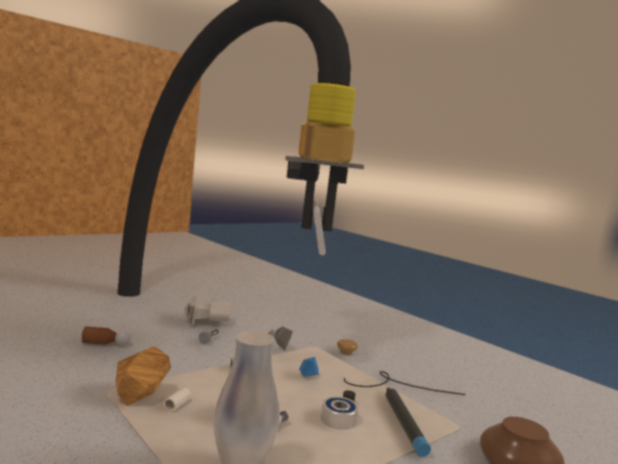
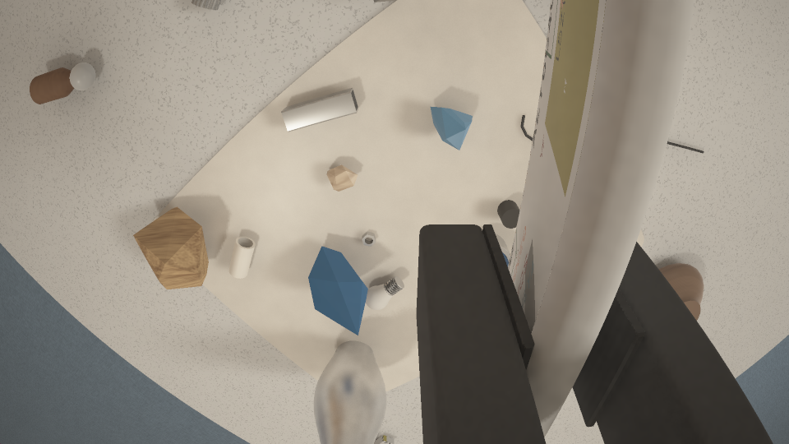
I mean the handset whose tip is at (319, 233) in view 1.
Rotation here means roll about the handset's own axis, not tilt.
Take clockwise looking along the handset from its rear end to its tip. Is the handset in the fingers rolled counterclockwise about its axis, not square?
no
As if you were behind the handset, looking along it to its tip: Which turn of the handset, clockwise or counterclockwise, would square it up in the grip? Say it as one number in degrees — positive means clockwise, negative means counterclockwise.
-15
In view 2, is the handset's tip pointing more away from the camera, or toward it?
away
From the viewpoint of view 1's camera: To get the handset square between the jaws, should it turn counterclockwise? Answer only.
no
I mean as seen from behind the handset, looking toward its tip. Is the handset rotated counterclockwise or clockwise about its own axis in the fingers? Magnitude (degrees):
clockwise, 15°
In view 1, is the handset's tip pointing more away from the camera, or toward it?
toward
